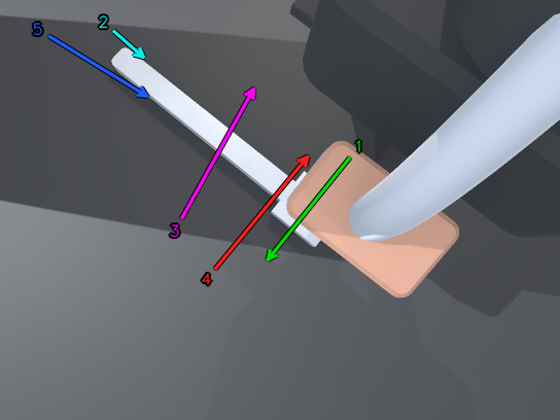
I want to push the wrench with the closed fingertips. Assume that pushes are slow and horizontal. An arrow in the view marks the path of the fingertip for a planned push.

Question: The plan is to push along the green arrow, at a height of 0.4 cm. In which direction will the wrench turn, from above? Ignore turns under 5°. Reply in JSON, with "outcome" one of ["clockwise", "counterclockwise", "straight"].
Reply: {"outcome": "clockwise"}
